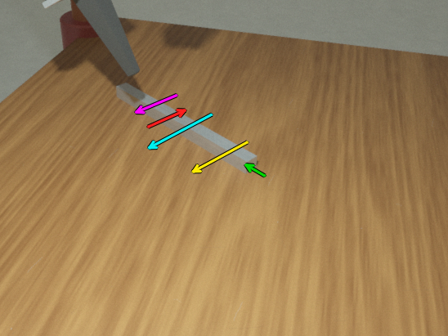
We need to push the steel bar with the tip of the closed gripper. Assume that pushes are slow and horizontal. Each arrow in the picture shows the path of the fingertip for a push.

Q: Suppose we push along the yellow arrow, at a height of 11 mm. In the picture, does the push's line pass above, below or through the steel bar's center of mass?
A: Below it

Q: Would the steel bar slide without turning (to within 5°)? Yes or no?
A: No
